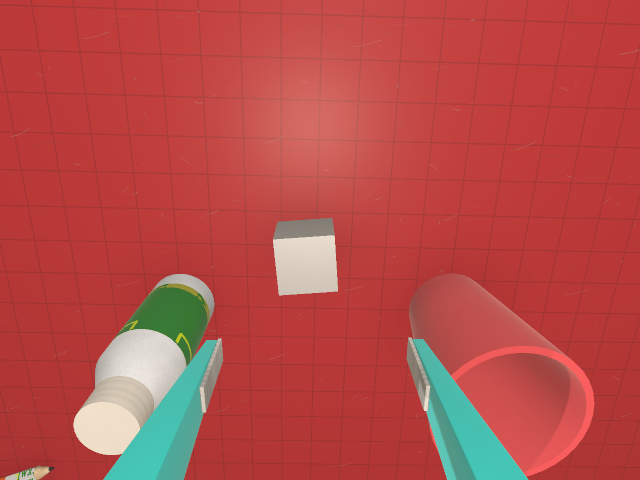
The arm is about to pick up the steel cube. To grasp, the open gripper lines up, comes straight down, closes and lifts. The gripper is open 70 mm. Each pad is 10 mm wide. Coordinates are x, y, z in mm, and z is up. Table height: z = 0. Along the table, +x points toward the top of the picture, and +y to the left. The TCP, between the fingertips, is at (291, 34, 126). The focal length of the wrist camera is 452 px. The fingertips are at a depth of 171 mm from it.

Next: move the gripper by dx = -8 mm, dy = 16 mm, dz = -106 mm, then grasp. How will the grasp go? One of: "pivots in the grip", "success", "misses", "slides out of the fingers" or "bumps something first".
success

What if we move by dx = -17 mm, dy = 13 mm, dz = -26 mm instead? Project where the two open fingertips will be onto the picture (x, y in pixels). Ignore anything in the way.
(207, 350) and (364, 349)

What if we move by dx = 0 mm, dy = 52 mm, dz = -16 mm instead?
(102, 328) and (272, 327)

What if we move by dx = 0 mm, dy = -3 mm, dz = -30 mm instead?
(242, 311) and (400, 310)
